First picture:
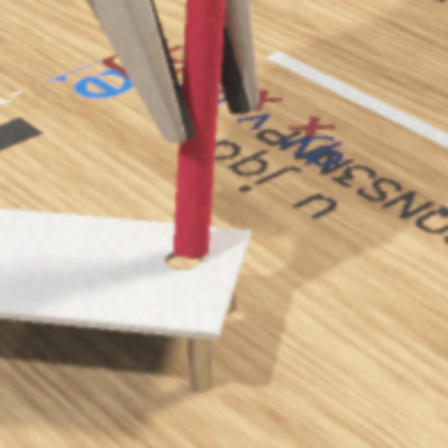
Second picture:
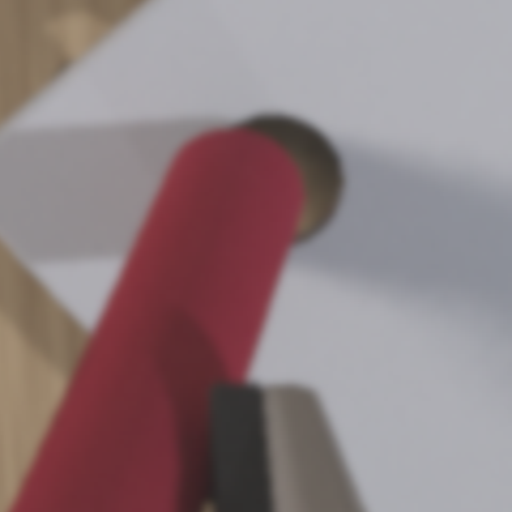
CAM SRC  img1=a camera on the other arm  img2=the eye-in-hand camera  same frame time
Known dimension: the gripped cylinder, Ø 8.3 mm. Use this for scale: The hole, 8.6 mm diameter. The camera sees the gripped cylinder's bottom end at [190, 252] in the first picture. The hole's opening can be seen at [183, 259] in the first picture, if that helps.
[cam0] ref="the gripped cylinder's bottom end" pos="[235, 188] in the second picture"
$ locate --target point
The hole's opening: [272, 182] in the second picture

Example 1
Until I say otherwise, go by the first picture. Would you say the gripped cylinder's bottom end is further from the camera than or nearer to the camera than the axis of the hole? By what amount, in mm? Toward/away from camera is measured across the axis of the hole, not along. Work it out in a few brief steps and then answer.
The first picture: tip at [190, 252], hole at [183, 259]
The second picture: tip at [235, 188], hole at [272, 182]
Let g be the gap along the axis, d the offset away from the first picture's camera, and s the offset to the right in the first picture
s ≈ 1.8 mm
In the first picture it looks 1.6 mm out along the axis: 0.82 g + 0.57 d = 1.6
In the second picture it looks -2.2 mm across the axis (right is positive): -0.68 d - 0.74 s = -2.2
Solving: g = 1.1 mm, d = 1.3 mm
=> Further, 1.3 mm

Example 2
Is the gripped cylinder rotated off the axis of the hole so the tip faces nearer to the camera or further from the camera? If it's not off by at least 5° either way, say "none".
Nearer

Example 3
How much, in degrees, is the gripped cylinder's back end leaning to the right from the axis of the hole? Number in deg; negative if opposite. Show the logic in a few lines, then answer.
Tip at [190, 252]
50 mm back along its center line: [203, 37]
If it were straight, that would be at [181, 54]
The difference has a component of 23.6 px to the right
At about 4.72 px/mm, that's 23.6 / 4.72 = 5.0 mm
Its back end leans asin(5.0 / 50) = 6° that way, so its tip points to the left
=> +6
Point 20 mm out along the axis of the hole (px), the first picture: [179, 184]
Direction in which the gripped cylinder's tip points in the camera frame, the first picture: [-0.05, 0.94, 0.35]
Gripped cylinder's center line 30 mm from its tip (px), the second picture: [129, 459]
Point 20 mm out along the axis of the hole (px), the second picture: [290, 311]
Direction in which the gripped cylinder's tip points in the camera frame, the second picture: [0.23, -0.32, 0.92]
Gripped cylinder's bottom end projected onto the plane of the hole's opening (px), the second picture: [235, 183]
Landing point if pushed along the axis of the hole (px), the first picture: [190, 256]
